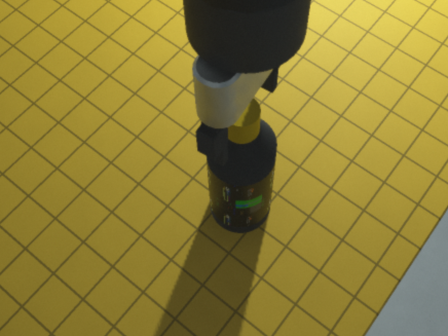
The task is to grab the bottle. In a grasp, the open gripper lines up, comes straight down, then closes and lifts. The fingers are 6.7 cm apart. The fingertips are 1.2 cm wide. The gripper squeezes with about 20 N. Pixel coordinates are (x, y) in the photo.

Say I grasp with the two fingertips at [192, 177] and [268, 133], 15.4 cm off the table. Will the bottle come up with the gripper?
No.
